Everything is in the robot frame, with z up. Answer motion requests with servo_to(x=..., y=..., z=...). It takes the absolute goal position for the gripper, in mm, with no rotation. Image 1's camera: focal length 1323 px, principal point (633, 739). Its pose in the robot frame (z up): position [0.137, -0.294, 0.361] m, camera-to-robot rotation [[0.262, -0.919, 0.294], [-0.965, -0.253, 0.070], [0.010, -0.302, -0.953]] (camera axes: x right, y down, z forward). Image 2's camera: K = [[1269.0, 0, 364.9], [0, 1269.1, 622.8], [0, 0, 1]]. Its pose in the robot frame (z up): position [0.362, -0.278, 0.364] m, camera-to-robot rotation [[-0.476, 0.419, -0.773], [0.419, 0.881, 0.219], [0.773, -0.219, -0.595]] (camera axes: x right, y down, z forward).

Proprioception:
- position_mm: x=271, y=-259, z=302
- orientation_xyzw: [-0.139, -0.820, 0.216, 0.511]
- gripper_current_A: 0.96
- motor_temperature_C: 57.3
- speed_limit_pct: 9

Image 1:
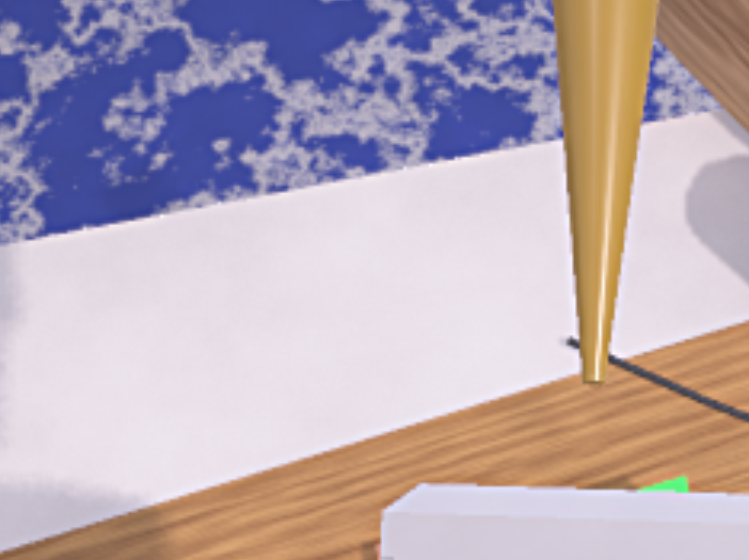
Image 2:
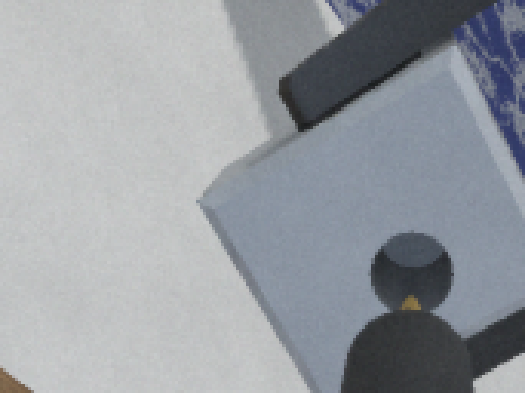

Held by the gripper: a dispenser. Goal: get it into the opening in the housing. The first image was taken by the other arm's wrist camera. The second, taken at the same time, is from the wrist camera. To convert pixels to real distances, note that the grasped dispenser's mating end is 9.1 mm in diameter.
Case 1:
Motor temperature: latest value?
57.3 C
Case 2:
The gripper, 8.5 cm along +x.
servo_to(x=356, y=-259, z=302)
